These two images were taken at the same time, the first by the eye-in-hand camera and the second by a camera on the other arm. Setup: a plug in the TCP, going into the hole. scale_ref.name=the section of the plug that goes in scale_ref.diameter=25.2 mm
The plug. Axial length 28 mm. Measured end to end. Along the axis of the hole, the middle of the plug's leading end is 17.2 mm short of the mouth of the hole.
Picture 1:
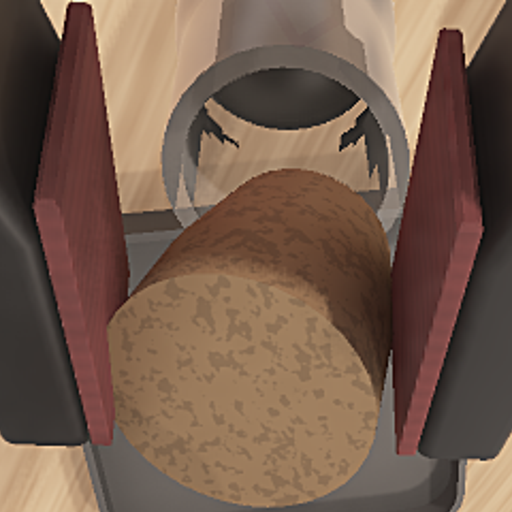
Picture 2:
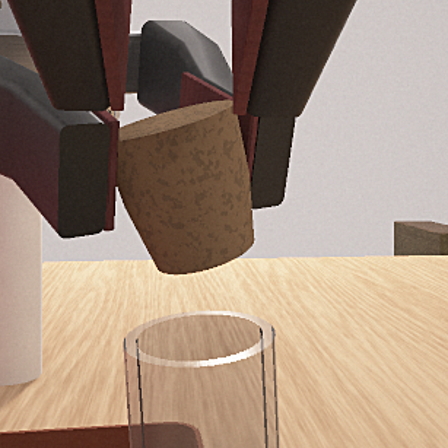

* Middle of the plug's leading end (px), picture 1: [302, 254]
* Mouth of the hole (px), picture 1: [286, 172]
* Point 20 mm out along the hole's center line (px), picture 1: [287, 258]
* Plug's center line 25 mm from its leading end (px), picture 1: [243, 385]
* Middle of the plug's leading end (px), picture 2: [205, 251]
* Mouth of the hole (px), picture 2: [199, 335]
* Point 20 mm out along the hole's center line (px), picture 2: [194, 238]
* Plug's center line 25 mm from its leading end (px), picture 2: [171, 132]
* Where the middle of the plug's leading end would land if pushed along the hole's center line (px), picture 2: [209, 335]
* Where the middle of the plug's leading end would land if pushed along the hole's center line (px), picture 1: [300, 181]
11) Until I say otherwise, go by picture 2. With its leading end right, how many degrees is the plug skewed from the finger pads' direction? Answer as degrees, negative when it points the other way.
13.8
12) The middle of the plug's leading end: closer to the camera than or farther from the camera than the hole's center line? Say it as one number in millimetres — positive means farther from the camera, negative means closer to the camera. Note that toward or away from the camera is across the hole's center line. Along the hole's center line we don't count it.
-0.1
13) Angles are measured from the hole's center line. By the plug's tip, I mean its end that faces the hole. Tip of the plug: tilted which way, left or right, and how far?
12.5° to the right
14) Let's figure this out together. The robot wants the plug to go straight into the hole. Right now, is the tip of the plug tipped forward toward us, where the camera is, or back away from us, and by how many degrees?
Back away from us, 6.0 degrees.
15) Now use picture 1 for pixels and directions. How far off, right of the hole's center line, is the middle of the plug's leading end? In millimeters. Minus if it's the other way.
1.7
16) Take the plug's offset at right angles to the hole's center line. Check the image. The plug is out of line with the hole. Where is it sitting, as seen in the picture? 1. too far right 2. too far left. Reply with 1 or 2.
1
